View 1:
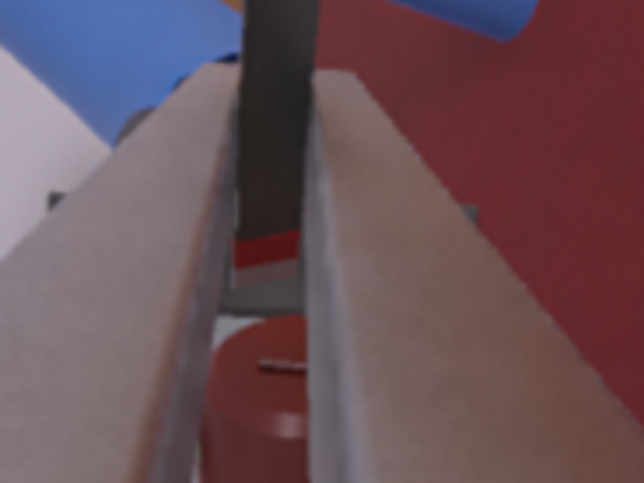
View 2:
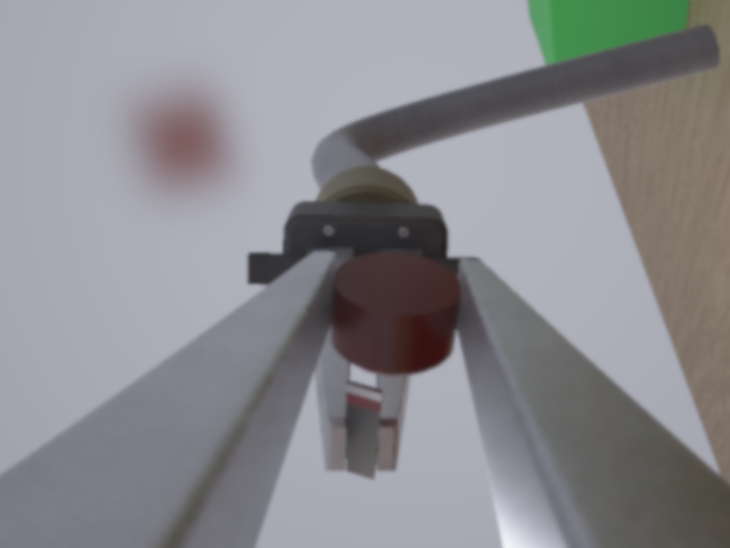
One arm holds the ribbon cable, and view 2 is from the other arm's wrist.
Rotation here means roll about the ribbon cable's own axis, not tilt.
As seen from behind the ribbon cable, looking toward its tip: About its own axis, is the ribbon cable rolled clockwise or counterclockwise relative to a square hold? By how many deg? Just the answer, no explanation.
Counterclockwise, 17 degrees
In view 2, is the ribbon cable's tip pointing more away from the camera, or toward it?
Toward
